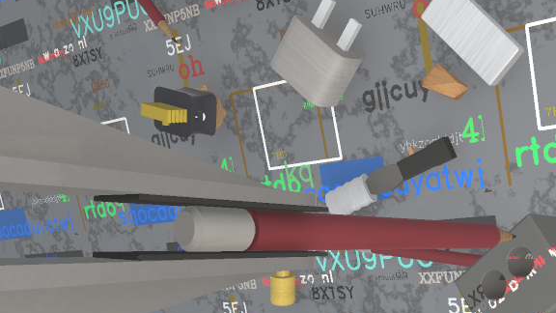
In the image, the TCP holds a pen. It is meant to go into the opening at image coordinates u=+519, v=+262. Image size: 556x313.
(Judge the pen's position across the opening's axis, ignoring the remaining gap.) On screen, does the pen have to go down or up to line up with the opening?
Down
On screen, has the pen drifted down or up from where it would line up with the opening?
Up
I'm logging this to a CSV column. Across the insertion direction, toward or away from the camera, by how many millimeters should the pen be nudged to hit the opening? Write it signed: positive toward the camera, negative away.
0.6
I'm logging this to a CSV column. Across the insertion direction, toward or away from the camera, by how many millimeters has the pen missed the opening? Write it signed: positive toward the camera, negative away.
-0.6
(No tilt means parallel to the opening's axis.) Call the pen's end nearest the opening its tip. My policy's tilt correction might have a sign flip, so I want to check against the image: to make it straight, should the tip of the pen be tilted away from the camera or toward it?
The tip should be tilted toward the camera.
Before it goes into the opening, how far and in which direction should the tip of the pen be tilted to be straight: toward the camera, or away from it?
6° toward the camera
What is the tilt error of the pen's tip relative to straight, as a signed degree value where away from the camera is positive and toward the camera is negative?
+6°
